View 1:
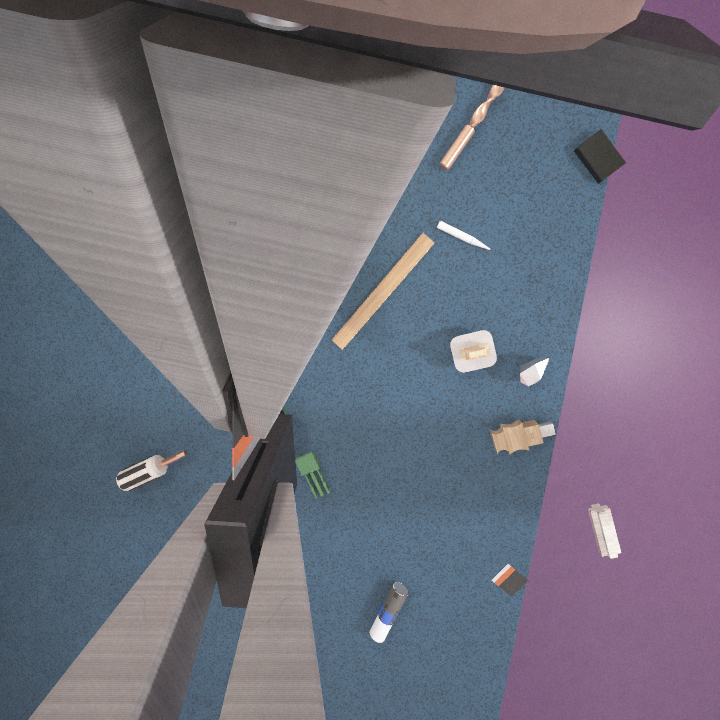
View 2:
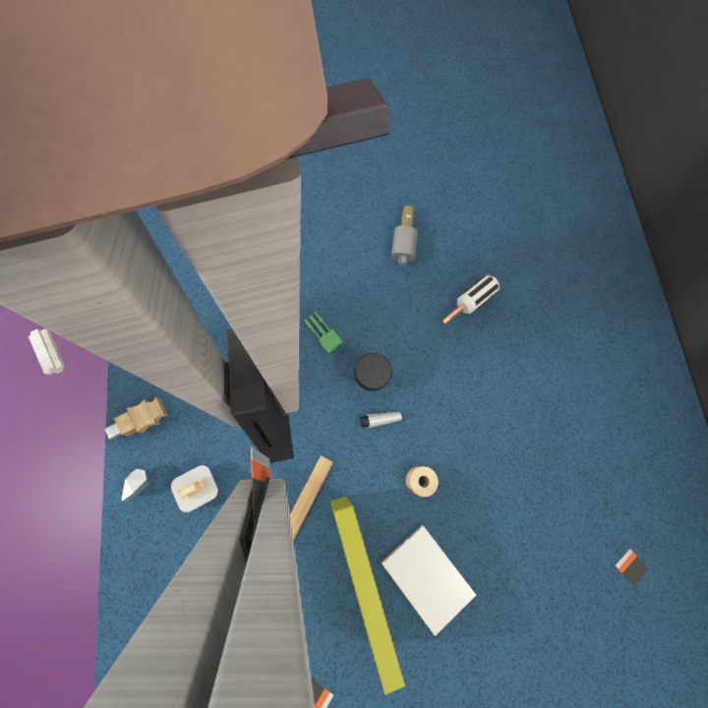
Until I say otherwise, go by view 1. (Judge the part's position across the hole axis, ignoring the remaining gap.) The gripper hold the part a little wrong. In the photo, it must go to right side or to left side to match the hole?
Right side
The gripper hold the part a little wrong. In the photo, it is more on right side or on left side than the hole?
Left side
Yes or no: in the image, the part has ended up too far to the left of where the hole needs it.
Yes
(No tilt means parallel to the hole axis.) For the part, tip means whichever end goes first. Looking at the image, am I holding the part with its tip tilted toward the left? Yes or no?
Yes
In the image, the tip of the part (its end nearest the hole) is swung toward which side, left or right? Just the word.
left
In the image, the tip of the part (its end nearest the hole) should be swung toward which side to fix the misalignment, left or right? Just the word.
right
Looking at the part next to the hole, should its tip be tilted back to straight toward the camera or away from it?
Its tip should be tilted back away from the camera.
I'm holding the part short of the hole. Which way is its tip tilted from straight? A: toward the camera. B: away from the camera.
A
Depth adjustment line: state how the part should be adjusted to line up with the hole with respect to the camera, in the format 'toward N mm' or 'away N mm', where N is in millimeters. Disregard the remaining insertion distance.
away 3.6 mm
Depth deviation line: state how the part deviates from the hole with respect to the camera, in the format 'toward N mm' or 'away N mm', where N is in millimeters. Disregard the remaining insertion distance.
toward 3.6 mm
